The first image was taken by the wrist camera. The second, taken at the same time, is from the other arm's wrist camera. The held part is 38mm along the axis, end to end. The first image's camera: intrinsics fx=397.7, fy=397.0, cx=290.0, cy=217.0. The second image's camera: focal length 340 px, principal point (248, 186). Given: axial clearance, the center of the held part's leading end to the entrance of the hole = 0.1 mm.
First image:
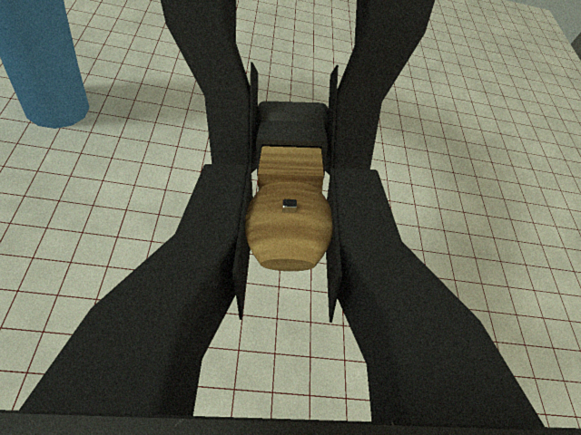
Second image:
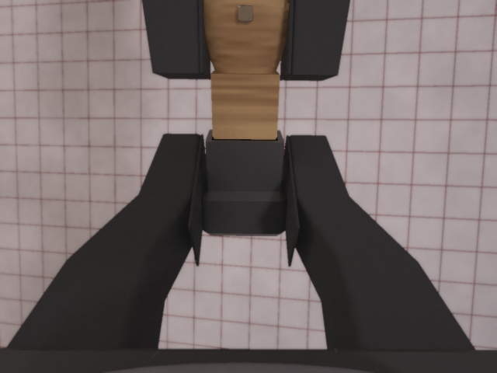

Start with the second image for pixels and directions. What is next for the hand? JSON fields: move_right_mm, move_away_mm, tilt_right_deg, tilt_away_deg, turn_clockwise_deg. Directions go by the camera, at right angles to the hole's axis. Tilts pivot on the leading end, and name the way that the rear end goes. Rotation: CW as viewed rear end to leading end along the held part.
{"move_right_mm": 0.0, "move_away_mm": 0.0, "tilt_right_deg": 0, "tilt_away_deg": 0, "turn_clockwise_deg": 0}

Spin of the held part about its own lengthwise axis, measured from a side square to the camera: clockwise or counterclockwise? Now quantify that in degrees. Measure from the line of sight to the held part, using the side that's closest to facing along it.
0°
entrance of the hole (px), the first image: (291, 160)
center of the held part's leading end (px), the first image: (291, 160)
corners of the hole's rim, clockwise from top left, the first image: (261, 144), (322, 146), (319, 175), (261, 173)
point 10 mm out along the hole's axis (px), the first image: (290, 180)
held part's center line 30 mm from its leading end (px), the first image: (288, 236)
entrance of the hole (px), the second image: (244, 135)
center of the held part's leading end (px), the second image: (244, 134)
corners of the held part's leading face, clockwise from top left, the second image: (216, 130), (272, 131), (275, 139), (214, 138)
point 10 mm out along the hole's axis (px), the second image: (245, 90)
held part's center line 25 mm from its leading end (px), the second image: (245, 12)
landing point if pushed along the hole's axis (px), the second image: (244, 135)
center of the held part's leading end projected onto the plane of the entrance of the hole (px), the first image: (291, 160)
